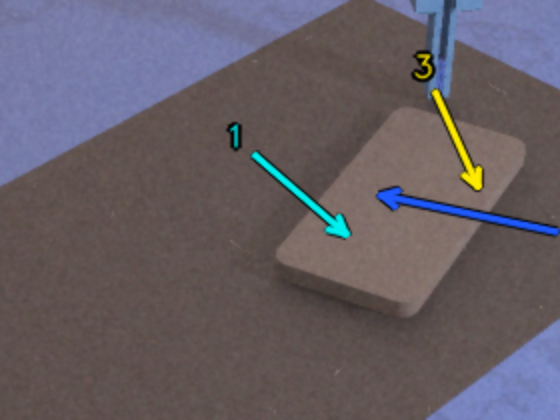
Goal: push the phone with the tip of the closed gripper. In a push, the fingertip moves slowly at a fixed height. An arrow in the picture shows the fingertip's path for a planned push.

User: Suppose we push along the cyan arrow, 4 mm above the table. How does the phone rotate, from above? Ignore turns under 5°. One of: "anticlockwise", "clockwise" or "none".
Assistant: anticlockwise
